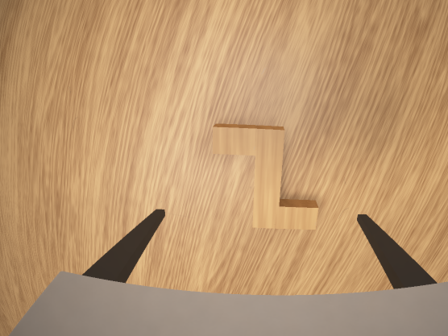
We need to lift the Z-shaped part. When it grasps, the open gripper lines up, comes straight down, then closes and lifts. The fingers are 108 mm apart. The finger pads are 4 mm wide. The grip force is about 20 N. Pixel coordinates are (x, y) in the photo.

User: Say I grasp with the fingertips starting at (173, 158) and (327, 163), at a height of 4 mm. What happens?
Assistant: It's held firmly, and lifts cleanly.
